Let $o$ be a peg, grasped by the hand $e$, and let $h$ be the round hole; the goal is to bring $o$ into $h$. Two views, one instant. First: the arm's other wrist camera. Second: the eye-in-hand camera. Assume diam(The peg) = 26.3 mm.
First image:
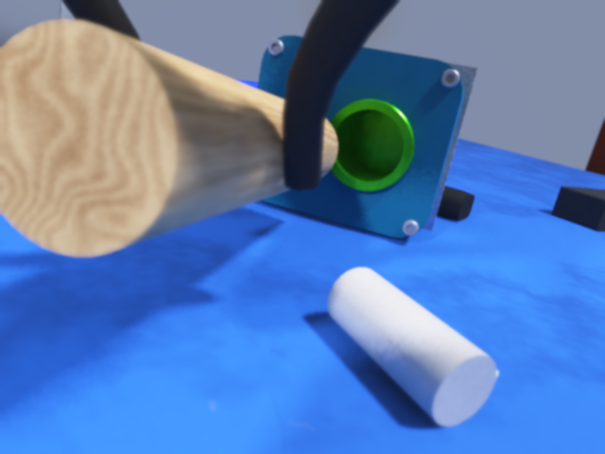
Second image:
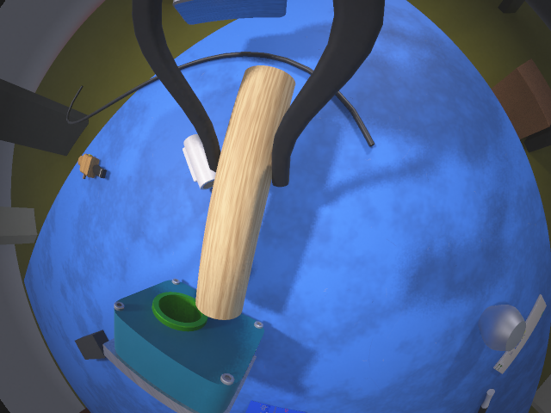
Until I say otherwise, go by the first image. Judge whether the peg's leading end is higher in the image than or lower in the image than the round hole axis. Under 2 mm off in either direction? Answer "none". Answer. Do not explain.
higher
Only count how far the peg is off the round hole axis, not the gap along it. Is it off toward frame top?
Yes
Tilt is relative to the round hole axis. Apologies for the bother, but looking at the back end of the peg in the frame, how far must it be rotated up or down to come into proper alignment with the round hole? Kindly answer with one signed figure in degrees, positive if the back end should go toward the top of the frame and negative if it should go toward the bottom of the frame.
-2°
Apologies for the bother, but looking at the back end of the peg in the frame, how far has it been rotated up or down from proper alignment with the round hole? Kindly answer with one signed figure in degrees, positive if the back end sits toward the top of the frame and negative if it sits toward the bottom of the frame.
+2°
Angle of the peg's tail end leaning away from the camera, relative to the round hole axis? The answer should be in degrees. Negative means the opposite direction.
-8
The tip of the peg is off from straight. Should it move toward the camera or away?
toward
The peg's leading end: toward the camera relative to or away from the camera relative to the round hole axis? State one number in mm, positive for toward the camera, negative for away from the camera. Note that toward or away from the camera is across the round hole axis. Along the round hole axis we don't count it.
-20.4
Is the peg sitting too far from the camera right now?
Yes
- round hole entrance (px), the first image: [367, 146]
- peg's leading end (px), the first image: [302, 147]
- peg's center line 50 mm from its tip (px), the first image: [260, 146]
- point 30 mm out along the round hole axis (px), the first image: [347, 153]
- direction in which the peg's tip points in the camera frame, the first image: [0.21, -0.16, 0.96]
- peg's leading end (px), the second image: [219, 305]
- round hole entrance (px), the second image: [180, 307]
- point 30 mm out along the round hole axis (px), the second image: [191, 264]
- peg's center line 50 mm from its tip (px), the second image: [234, 218]
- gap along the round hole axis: 13.0 mm
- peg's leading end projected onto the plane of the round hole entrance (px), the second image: [213, 322]
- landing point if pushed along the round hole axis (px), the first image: [313, 144]
